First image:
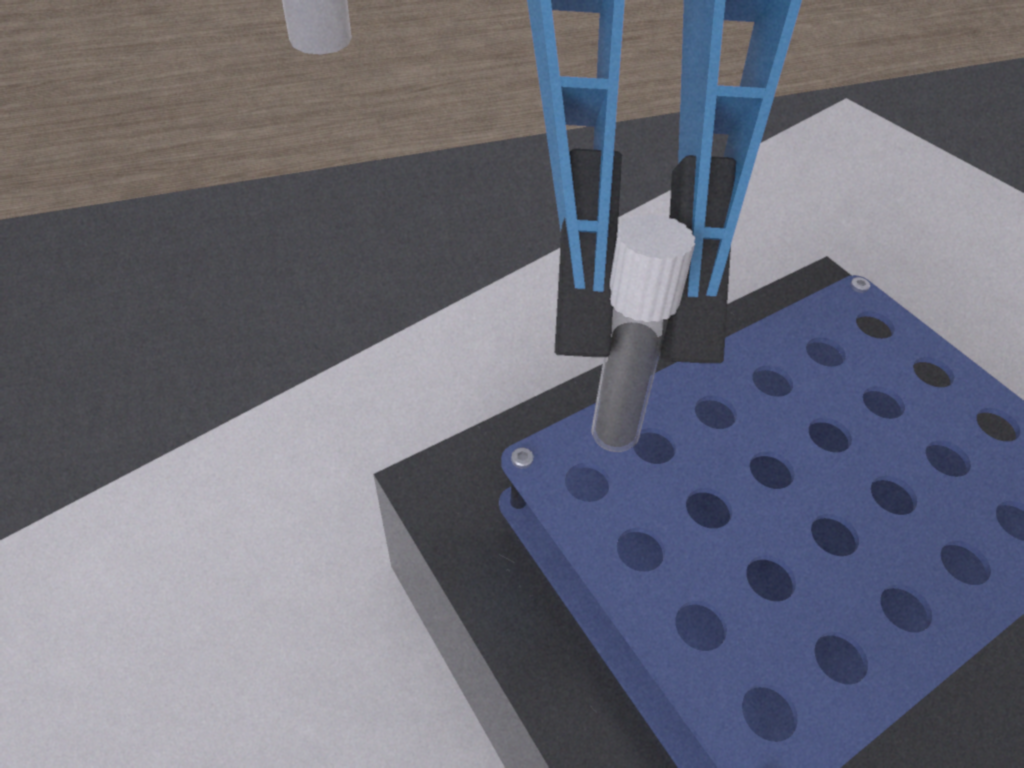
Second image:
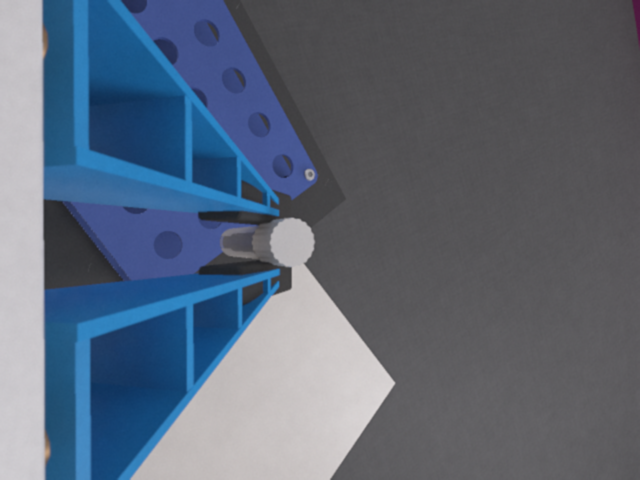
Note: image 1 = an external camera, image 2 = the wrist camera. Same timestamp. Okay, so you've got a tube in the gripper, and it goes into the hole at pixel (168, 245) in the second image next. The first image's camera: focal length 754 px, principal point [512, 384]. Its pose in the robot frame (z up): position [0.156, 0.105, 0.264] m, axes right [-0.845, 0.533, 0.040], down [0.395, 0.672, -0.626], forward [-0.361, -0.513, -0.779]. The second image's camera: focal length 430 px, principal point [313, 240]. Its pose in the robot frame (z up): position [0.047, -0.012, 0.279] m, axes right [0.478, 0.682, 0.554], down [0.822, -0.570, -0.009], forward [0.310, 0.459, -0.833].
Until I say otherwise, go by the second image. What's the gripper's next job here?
Tilt the tube's tail end 5.5° away from the camera, pivoting on its tip. Move the tube 1 mm down in the image and 13 mm towards the camera. Then guide it straight in.
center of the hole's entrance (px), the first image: [587, 481]
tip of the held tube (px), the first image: [614, 435]
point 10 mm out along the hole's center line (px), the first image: [592, 461]
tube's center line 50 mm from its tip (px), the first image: [654, 244]
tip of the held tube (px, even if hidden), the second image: [232, 242]
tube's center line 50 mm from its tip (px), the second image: [290, 242]
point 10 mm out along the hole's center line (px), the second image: [175, 245]
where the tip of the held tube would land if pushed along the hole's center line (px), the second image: [197, 242]
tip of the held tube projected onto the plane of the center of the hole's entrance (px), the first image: [592, 523]
